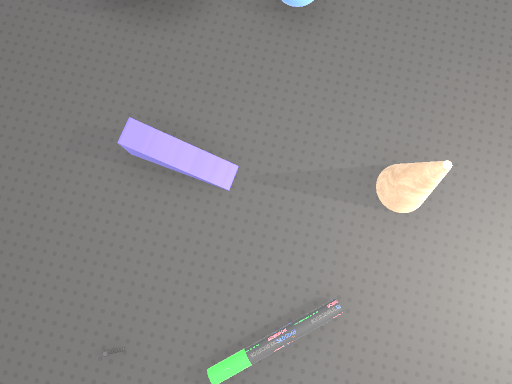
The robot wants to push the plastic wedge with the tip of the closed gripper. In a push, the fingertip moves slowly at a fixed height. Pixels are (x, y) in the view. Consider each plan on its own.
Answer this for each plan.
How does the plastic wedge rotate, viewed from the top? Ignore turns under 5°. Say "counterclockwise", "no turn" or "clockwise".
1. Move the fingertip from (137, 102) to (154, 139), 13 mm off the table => counterclockwise
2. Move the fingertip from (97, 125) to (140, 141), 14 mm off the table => no turn
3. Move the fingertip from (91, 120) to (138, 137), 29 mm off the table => no turn
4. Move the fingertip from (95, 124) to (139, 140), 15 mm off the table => no turn
